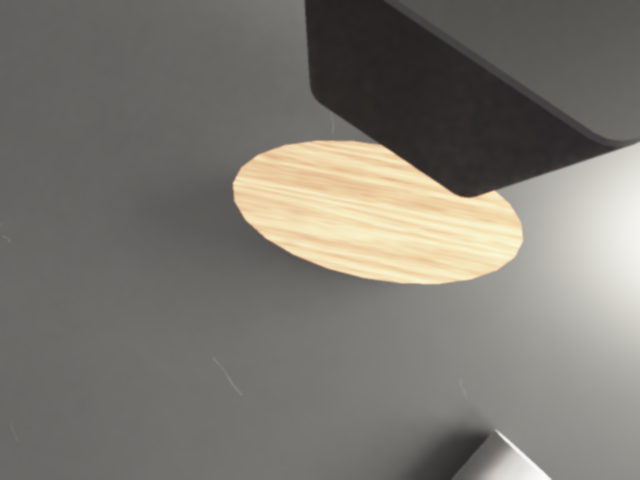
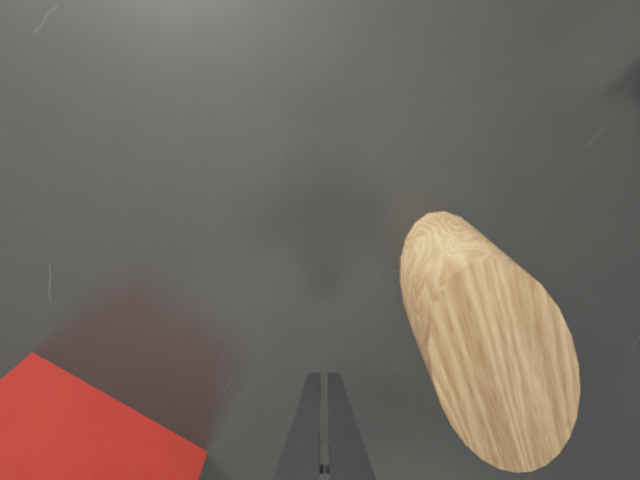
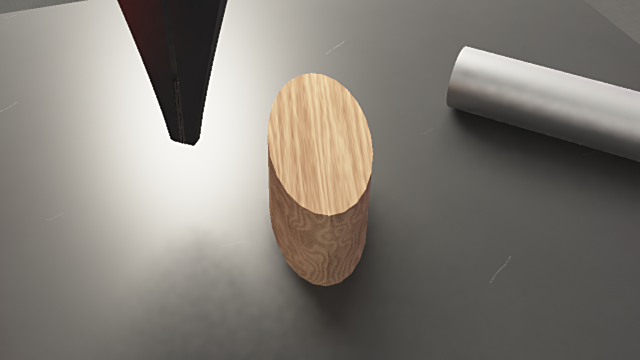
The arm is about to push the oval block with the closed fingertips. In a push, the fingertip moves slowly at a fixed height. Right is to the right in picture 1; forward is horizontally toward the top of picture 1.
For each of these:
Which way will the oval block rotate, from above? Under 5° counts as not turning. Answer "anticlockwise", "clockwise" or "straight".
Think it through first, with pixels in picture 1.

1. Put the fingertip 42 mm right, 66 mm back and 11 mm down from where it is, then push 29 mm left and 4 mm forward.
Center of mass: (371, 216)
Path: (547, 241) to (474, 231)
The line of the push goes through the center of mass.
That leaves almost no lever to turn it.
Answer: straight
